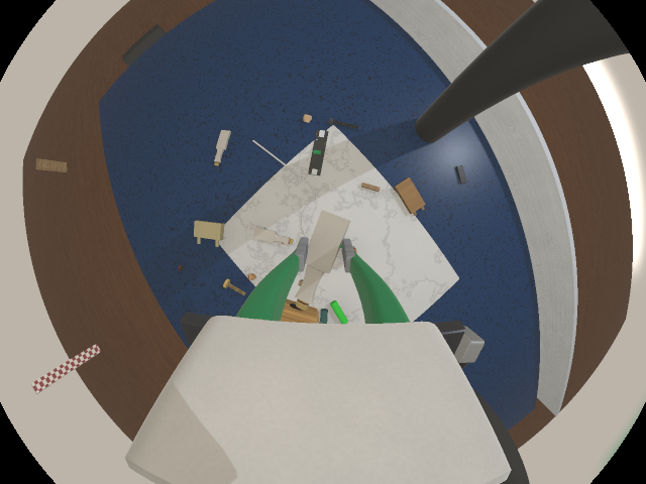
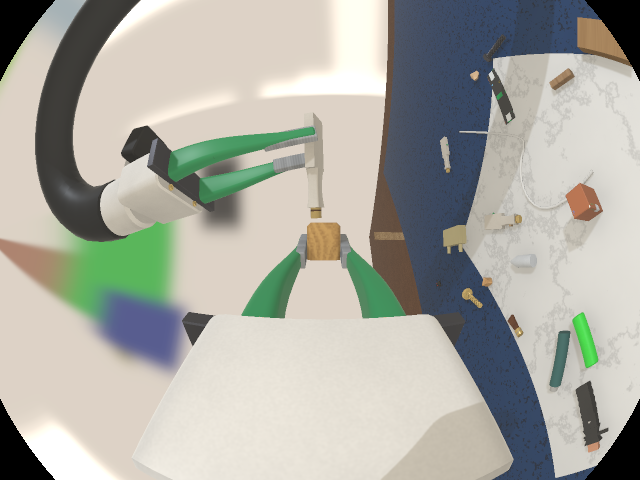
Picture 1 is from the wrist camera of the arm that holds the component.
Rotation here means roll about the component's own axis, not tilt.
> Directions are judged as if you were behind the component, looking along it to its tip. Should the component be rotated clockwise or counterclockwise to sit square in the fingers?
counterclockwise

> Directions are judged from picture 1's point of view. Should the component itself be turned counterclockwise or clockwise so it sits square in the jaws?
counterclockwise

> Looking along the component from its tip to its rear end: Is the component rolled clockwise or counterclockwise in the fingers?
counterclockwise
